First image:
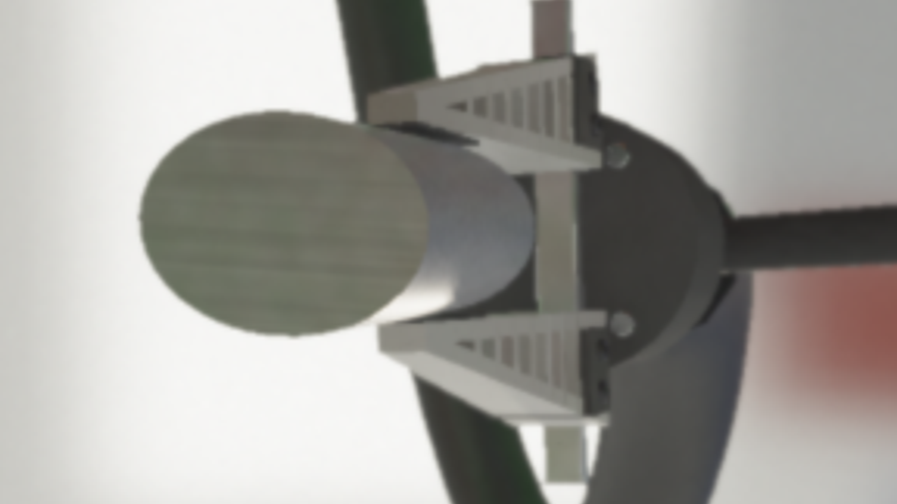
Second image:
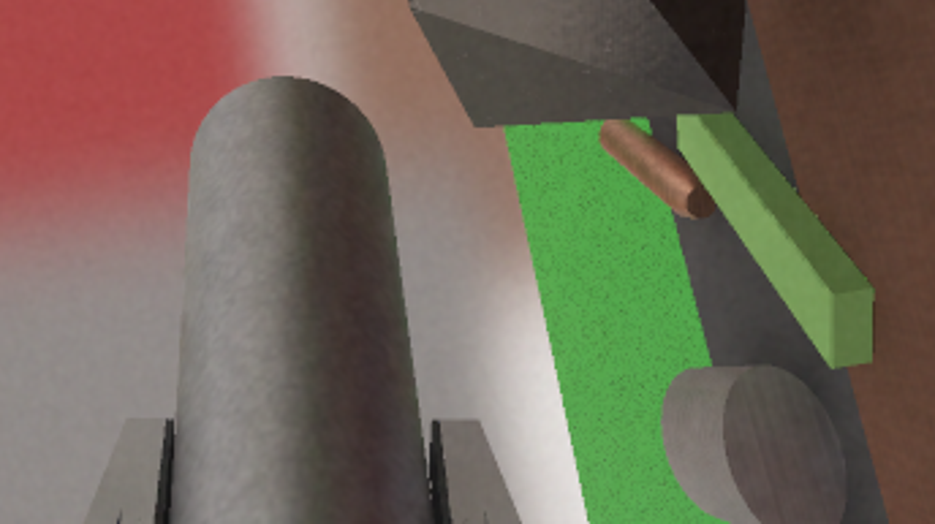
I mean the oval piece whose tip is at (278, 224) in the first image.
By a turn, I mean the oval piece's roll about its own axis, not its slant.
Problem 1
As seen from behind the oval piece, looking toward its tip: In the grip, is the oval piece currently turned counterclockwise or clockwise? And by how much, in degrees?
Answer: 6° counterclockwise

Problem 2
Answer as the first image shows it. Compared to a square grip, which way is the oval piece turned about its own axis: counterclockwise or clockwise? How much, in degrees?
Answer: 6° clockwise

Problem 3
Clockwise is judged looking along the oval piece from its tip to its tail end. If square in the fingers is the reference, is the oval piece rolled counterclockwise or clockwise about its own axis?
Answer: clockwise
